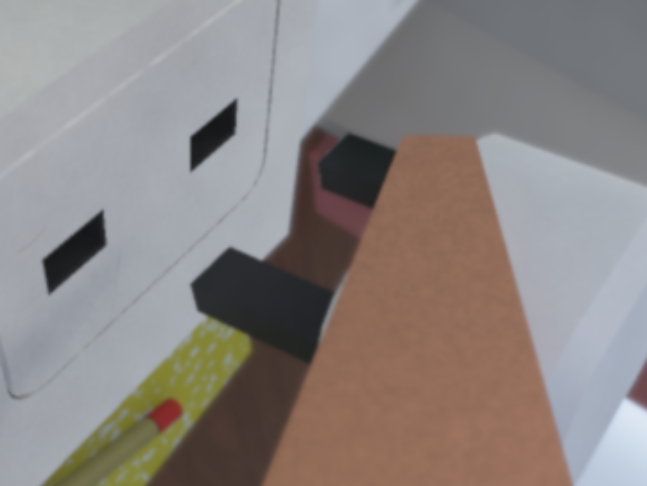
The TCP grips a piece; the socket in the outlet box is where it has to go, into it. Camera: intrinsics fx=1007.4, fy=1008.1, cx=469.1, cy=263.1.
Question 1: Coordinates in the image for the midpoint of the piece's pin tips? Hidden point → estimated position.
(274, 214)
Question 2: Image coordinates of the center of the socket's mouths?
(149, 190)
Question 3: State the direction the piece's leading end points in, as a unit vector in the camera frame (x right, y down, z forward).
[-0.87, -0.36, 0.33]
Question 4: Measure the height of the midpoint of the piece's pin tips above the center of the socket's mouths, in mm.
12 mm
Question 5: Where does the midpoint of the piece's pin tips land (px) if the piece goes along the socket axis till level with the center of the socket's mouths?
(184, 159)
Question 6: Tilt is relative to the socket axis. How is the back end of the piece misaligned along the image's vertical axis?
Tilted up
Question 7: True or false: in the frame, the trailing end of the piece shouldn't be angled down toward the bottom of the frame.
False
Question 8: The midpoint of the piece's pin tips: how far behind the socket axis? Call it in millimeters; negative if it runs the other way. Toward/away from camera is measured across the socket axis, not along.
3
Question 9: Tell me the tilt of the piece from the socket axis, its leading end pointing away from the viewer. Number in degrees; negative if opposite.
12
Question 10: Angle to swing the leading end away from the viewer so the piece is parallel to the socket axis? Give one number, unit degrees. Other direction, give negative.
-12
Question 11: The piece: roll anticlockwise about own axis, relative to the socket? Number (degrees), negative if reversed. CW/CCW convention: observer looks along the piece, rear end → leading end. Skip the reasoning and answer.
0
